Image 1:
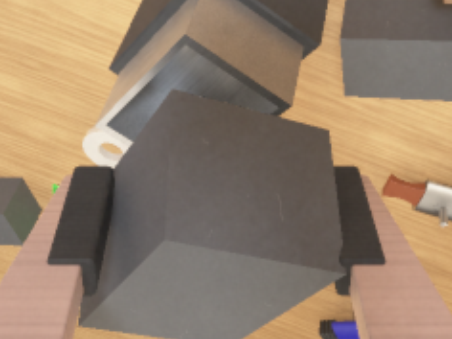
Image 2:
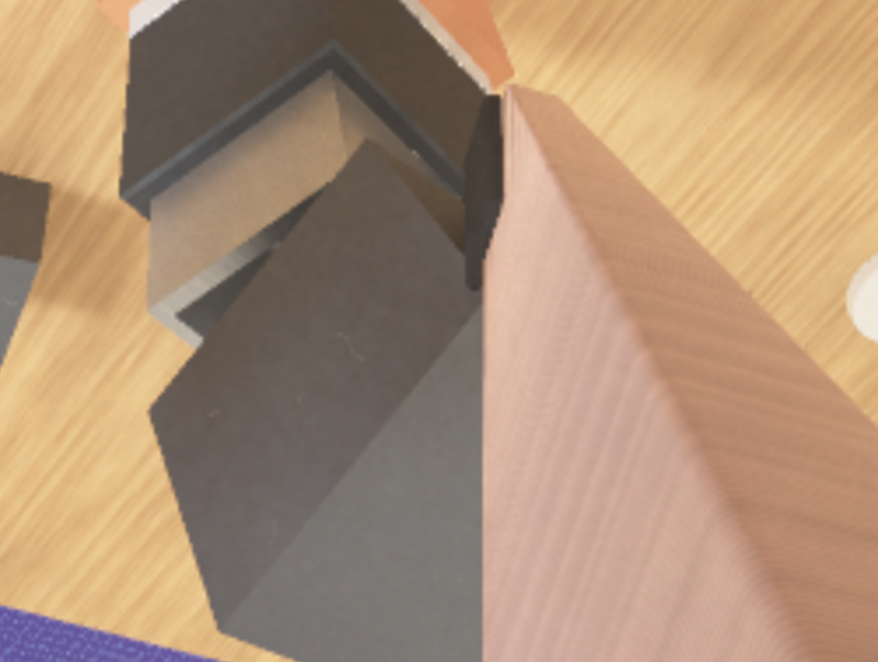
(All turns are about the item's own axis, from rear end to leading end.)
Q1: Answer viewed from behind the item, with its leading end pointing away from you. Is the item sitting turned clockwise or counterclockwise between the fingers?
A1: Clockwise
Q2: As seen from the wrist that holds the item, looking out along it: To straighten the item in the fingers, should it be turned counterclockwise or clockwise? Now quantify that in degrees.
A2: 25° counterclockwise
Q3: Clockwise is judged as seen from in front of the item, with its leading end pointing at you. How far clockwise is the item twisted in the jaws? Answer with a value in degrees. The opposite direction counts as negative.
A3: -25
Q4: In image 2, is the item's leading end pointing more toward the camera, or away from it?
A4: Away
